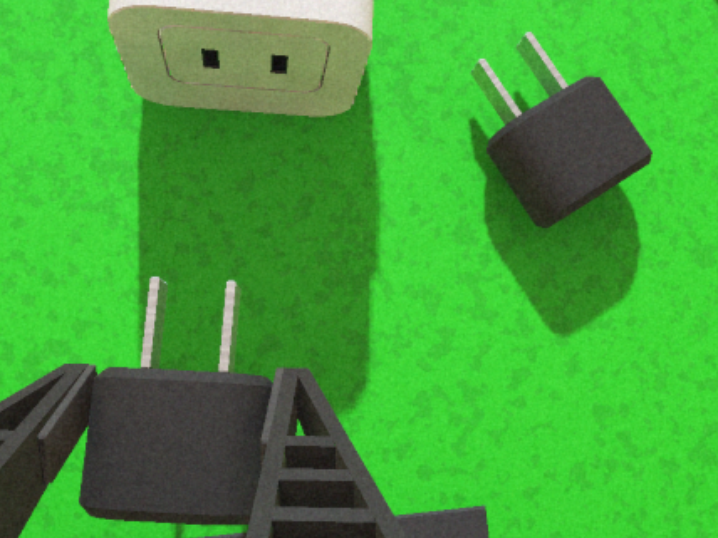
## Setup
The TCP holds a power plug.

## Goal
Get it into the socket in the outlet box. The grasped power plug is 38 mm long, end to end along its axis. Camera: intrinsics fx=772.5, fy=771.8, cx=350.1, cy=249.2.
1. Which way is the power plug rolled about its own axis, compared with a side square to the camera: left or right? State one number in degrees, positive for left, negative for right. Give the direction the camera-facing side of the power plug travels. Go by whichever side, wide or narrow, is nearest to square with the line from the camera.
12
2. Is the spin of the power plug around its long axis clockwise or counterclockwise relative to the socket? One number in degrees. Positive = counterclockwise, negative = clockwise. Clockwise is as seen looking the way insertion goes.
7
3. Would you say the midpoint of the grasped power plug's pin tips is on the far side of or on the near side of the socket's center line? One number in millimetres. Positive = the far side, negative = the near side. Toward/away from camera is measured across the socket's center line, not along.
-4
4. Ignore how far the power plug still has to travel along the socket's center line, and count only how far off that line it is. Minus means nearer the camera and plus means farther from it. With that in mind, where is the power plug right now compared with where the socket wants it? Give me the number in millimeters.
-4 mm
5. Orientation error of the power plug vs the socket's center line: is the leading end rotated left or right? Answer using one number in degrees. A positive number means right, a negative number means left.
1
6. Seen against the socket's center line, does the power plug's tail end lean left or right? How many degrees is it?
left, 1 degree
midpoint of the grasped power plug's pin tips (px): (196, 281)
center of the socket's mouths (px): (245, 61)
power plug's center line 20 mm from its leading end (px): (185, 401)
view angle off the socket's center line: 65 degrees
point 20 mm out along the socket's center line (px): (238, 163)
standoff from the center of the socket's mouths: 43 mm
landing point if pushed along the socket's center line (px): (213, 50)
